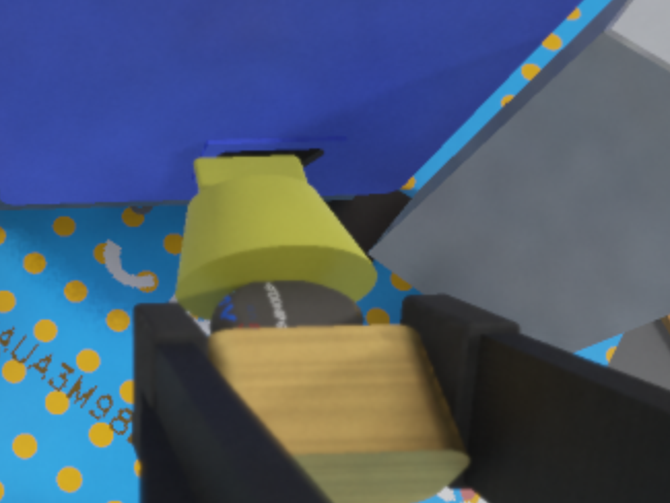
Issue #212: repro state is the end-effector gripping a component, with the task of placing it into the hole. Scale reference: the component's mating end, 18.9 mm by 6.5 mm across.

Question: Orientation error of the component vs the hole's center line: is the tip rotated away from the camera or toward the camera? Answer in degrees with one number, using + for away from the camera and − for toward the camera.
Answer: 17
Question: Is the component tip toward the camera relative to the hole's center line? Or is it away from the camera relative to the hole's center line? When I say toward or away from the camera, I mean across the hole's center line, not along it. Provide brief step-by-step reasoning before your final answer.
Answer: Tip at (242, 169), hole at (266, 162)
Gap along the axis ≈ 12.0 mm
Pushed straight in, it lands at (234, 112)
Its miss has a component of 54.9 px toward the camera
Scale that way ≈ 2.52 px/mm
Offset = 54.9 / 2.52 = 21.8 mm
=> toward
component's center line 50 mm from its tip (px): (310, 414)
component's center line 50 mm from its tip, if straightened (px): (281, 446)
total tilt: 18°
